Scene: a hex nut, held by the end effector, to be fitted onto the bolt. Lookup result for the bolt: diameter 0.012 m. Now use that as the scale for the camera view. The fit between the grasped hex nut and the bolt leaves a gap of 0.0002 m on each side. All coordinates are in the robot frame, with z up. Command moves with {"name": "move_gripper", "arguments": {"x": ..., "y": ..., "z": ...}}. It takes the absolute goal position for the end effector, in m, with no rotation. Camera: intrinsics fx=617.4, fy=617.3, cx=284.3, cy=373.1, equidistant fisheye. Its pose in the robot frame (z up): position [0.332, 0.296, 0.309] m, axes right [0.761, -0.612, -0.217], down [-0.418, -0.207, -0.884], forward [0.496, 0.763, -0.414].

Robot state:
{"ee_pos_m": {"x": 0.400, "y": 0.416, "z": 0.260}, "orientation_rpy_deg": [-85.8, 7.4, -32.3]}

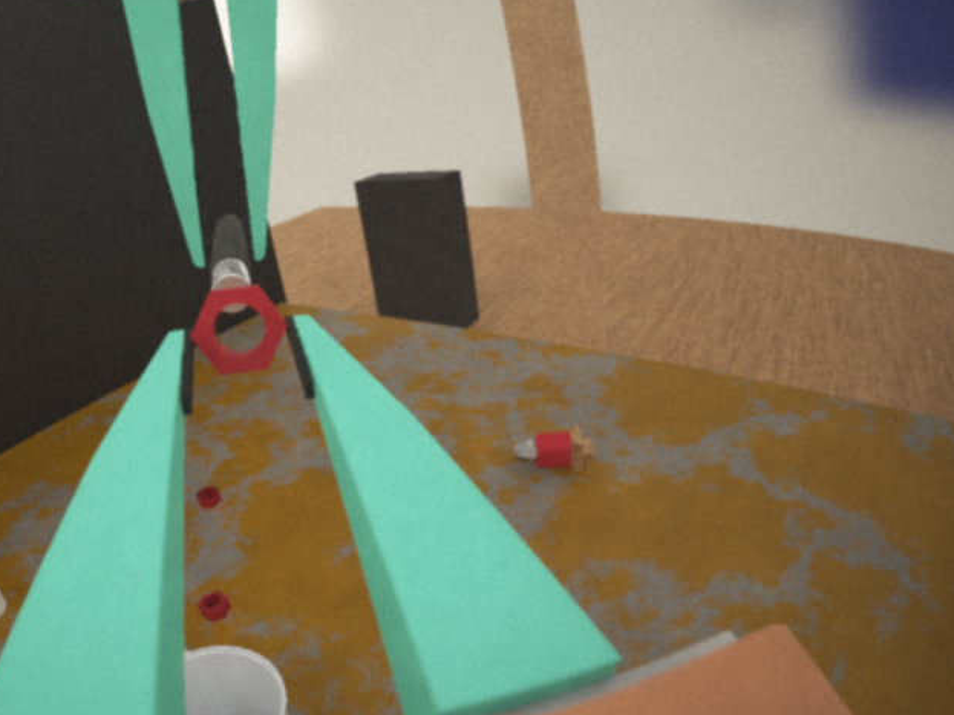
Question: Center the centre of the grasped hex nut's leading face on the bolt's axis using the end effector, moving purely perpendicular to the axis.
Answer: {"name": "move_gripper", "arguments": {"x": 0.399, "y": 0.417, "z": 0.261}}
